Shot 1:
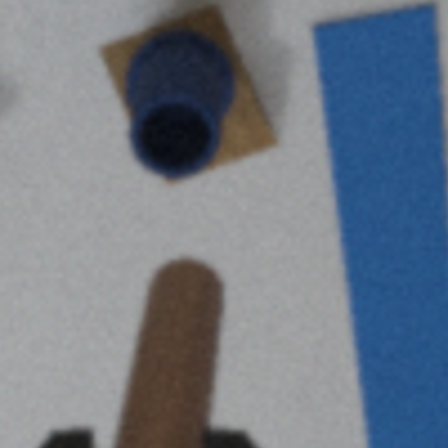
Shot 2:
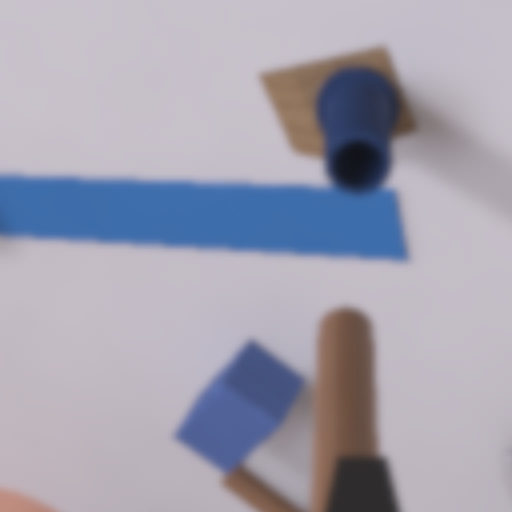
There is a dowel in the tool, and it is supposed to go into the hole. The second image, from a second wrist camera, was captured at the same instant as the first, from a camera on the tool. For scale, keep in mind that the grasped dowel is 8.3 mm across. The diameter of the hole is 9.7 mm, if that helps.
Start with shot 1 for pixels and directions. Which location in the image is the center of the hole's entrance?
[174, 136]
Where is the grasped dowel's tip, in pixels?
[186, 292]
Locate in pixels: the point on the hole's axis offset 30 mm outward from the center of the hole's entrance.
[166, 215]
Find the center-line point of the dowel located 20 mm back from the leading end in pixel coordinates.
[172, 375]
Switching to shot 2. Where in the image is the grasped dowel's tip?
[345, 329]
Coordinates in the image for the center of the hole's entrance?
[358, 164]
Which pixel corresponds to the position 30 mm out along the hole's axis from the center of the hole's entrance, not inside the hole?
[359, 250]
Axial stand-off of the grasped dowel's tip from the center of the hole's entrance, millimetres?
47.7 mm
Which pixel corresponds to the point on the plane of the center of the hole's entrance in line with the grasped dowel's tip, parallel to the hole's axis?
[347, 178]
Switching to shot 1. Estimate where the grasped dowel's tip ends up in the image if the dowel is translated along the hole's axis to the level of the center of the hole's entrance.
[195, 149]
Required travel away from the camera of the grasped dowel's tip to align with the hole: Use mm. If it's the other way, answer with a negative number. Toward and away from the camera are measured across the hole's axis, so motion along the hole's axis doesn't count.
-1.7
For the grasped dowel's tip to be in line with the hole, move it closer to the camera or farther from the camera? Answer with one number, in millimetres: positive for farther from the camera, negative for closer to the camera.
-1.7
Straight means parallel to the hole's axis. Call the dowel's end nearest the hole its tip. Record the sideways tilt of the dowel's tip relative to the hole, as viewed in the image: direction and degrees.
Right, 3°
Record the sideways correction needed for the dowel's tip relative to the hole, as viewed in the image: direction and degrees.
Left, 3°
